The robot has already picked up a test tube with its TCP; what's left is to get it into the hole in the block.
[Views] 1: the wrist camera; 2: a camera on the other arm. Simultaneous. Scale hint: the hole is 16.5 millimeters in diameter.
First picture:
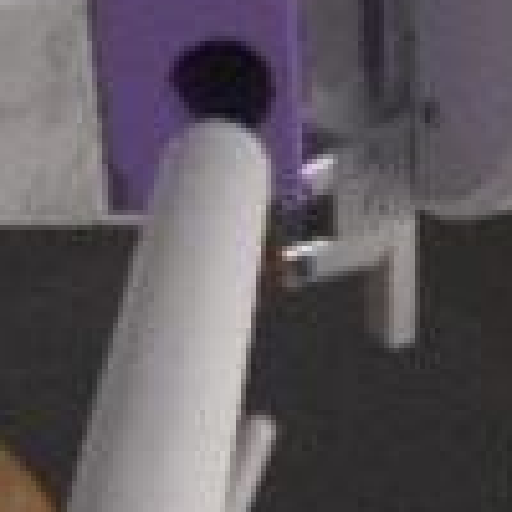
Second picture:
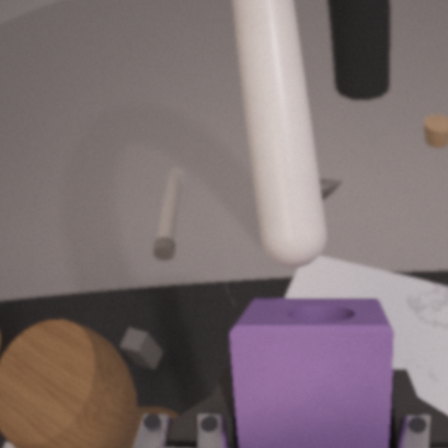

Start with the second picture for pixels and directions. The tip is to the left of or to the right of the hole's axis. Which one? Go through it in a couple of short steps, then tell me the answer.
Tip at (298, 267), hole at (321, 313)
Gap along the axis ≈ 11.2 mm
Pushed straight in, it lands at (298, 312)
Its miss has a component of 22.1 px to the left
Scale that way ≈ 4.12 px/mm
Offset = 22.1 / 4.12 = 5.4 mm
Answer: Left
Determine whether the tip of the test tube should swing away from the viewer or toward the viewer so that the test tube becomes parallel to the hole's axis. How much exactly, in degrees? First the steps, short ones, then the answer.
If it were straight, the test tube would be seen about 81° from end-on
It's seen about 88° from end-on
Its rear end leans 88 - 81 = 7° away from the viewer, so its tip points toward the viewer
Answer: 7° away
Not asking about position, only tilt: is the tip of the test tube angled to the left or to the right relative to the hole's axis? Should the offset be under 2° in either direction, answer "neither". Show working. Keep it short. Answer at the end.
Tip at (298, 267)
50 mm back along its center line: (271, 69)
If it were straight, that would be at (297, 59)
The difference has a component of 27.2 px to the left
At about 4.18 px/mm, that's 27.2 / 4.18 = 6.5 mm
Its rear end leans asin(6.5 / 50) = 7° that way, so its tip points to the right
Answer: Right
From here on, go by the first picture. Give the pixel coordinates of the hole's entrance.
(220, 90)
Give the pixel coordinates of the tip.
(219, 149)
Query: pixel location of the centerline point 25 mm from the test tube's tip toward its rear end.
(201, 241)
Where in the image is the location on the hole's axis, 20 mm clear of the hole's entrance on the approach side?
(221, 135)
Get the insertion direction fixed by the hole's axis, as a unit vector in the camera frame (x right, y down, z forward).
[0.04, -0.51, 0.86]
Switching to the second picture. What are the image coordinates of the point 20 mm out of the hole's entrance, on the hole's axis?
(320, 230)
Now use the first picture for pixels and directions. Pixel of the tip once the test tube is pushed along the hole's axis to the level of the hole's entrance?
(219, 124)
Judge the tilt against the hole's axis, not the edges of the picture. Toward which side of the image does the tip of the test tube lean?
Right
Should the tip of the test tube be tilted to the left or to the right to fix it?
The tip should be tilted to the left.
